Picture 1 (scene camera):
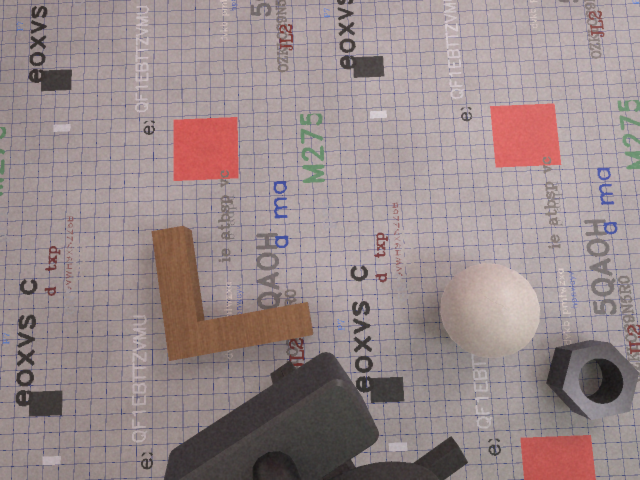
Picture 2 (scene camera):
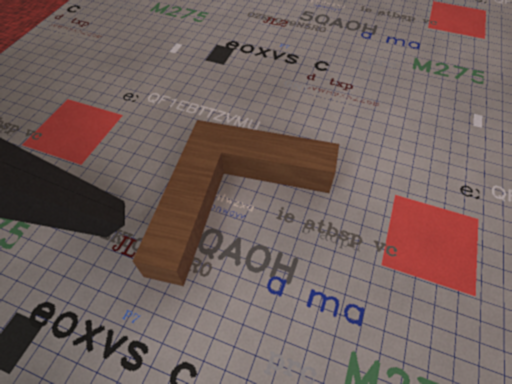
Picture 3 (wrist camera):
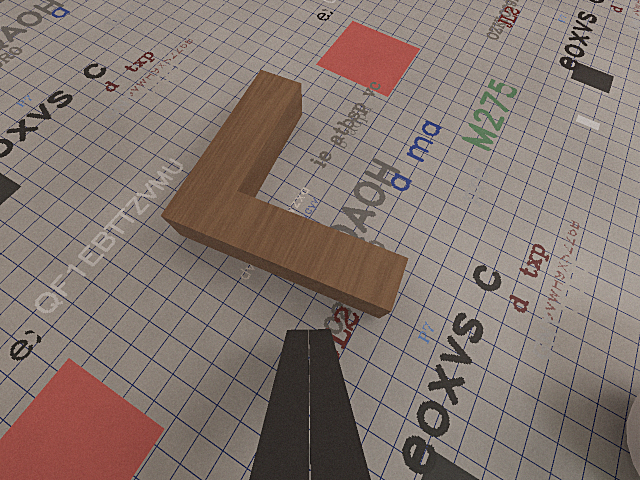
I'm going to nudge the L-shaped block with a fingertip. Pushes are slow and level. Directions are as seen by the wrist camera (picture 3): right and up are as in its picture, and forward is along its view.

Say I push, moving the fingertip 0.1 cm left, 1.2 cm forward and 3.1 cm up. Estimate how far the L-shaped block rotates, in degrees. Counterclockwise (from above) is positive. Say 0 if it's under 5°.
15

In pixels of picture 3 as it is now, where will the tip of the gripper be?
[307, 247]

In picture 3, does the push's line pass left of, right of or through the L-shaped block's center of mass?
Right of it
